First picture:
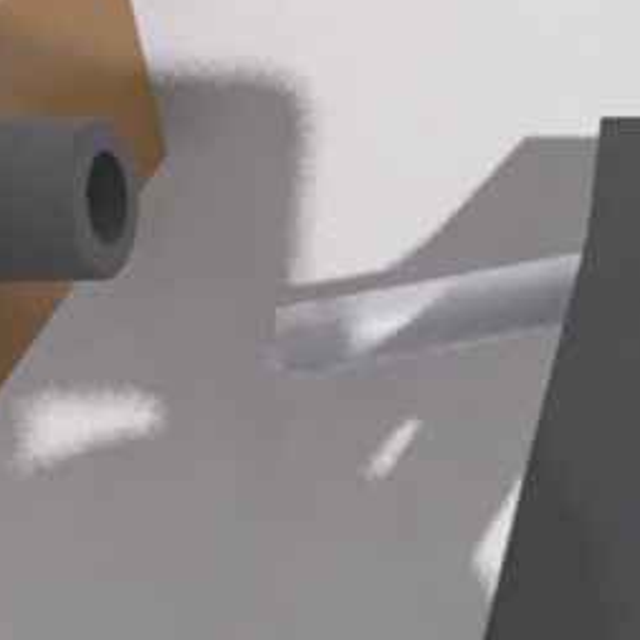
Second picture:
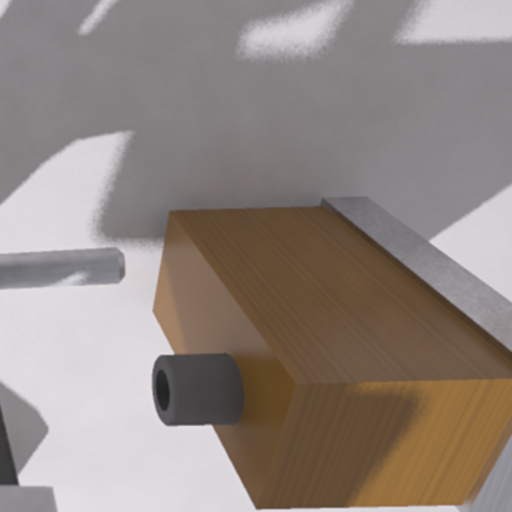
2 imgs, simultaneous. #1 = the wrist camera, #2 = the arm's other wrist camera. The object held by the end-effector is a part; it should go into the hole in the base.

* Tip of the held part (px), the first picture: (272, 345)
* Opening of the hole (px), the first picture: (107, 198)
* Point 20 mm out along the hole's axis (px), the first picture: (335, 192)
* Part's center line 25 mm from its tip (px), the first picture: (512, 301)
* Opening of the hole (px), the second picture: (162, 390)
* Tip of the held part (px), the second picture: (124, 265)
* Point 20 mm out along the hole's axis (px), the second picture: (63, 392)
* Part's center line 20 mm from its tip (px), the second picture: (23, 270)
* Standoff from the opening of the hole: 8 mm
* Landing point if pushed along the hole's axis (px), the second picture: (162, 264)
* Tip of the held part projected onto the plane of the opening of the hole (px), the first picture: (198, 347)
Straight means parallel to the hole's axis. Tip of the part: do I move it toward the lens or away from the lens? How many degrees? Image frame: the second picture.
Away from the lens, 9.4°
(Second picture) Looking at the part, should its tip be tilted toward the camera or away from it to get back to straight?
away
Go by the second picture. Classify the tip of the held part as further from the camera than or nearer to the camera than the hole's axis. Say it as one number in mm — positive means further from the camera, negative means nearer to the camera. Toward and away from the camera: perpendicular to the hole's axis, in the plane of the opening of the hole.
-5
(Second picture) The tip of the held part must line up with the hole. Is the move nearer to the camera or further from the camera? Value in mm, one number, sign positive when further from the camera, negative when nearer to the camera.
5
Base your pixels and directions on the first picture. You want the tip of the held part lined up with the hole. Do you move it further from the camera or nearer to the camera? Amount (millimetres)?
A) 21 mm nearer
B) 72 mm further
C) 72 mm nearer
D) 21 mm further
A
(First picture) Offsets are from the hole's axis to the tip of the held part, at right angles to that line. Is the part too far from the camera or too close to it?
Too far from the camera, by 21 mm.
